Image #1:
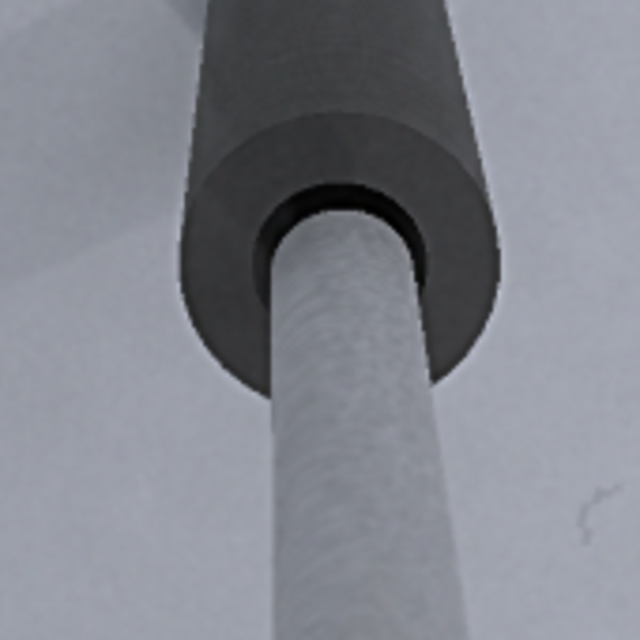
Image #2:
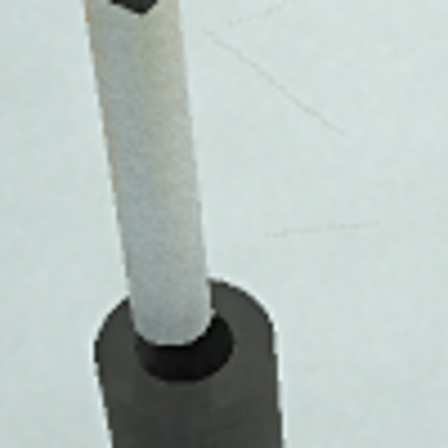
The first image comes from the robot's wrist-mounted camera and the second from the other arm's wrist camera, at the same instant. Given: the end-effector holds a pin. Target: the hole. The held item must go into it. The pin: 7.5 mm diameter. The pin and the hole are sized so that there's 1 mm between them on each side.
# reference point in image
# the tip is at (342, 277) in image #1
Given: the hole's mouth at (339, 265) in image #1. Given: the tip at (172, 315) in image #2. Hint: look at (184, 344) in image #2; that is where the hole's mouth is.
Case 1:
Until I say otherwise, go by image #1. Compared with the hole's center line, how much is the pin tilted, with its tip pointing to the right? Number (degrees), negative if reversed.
-1
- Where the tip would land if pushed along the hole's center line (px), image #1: (340, 247)
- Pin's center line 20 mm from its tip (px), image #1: (357, 470)
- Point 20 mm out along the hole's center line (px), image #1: (349, 446)
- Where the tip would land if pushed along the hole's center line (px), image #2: (176, 340)
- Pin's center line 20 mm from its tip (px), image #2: (152, 163)
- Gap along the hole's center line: 3.8 mm
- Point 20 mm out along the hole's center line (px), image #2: (164, 199)

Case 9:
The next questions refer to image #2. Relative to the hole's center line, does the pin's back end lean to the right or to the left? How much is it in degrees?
1 deg right
